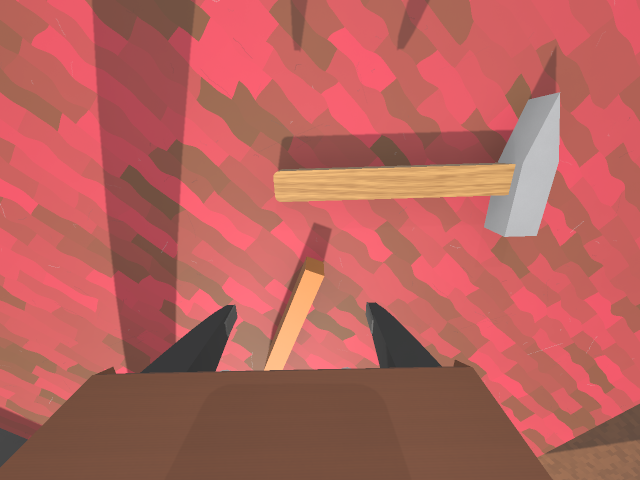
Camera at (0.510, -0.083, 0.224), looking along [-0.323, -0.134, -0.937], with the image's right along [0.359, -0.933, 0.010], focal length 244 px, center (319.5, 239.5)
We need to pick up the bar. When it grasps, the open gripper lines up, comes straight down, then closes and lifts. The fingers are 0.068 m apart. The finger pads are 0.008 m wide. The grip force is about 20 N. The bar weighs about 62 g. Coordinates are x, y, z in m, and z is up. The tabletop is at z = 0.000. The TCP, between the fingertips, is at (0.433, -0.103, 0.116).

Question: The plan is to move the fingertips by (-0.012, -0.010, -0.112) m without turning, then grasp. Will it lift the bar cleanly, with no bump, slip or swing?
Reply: No.

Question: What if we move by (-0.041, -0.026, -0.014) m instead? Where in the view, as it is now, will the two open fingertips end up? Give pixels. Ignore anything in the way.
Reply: (267, 359) and (371, 356)

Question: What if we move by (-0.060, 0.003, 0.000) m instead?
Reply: (206, 387) and (319, 384)

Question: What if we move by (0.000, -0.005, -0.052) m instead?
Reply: (265, 268) and (359, 267)

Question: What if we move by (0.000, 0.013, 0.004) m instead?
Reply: (208, 308) and (343, 305)
